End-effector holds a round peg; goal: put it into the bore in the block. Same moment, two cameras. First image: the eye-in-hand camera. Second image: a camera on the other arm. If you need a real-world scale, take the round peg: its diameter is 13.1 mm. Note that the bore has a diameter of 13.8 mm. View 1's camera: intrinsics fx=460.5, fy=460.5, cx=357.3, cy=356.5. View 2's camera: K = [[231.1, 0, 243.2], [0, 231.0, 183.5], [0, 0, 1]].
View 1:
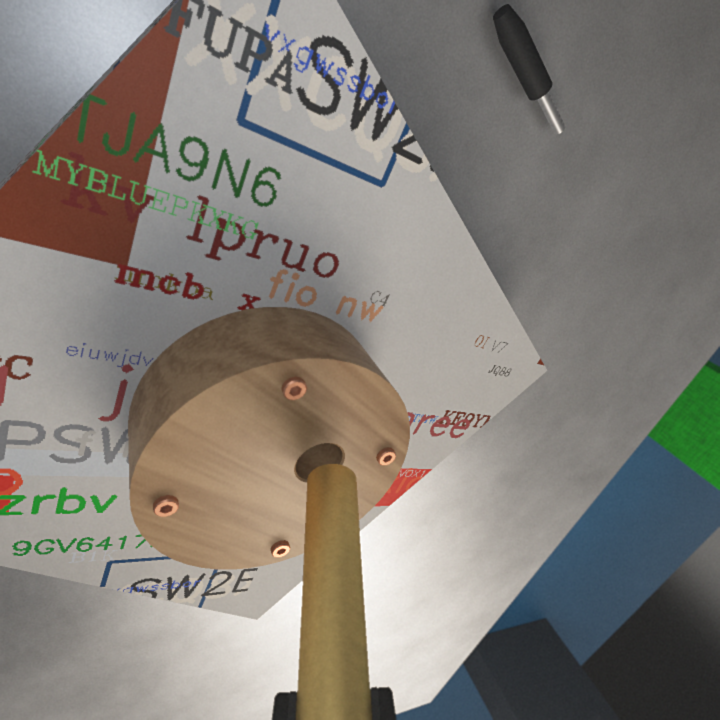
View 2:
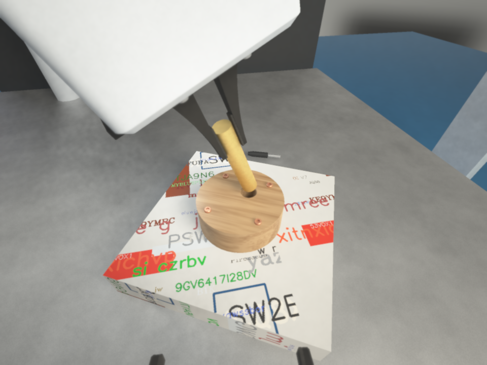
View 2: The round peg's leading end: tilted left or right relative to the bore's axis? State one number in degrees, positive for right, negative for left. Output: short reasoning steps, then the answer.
Leading end at (249, 185)
50 mm back along its center line: (230, 146)
If it were straight, that would be at (250, 135)
The difference has a component of 19.4 px left
At about 1.41 px/mm, that's 19.4 / 1.41 = 13.8 mm
Its back end leans asin(13.8 / 50) = 16° that way, so its leading end points right
So: 16
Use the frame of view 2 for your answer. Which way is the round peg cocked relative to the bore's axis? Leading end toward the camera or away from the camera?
Away
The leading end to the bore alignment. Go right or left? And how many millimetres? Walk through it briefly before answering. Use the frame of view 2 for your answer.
Leading end at (249, 185), bore at (248, 191)
Gap along the axis ≈ 7.0 mm
Pushed straight in, it lands at (249, 191)
Its miss has a component of 0.8 px right
Scale that way ≈ 1.13 px/mm
Offset = 0.8 / 1.13 = 0.7 mm
So: 0.7 mm left
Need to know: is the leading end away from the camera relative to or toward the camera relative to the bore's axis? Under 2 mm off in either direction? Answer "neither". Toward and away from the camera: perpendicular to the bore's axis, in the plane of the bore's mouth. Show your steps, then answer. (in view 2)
View 2: leading end at (249, 185), bore at (248, 191)
View 1: leading end at (332, 480), bore at (320, 463)
Let g be the gap along the axis, d the offset away from view 2's camera, and s the offset to the right in view 2
s ≈ 0.7 mm
In view 2 it looks 5.3 mm out along the axis: 0.7 g + 0.71 d = 5.3
In view 1 it looks 5.5 mm out along the axis: 0.77 g - 0.39 d + 0.51 s = 5.5
Solving: g = 7.0 mm, d = 0.6 mm
So: neither
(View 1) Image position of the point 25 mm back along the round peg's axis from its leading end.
(332, 569)
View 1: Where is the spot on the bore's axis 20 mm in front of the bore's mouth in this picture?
(346, 521)
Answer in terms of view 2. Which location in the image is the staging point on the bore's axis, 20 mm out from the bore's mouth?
(248, 174)
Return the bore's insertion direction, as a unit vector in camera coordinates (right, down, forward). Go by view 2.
[0.00, 0.72, 0.69]
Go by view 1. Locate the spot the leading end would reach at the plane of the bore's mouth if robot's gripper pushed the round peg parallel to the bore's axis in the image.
(323, 462)
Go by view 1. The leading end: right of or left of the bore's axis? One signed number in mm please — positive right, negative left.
0.9
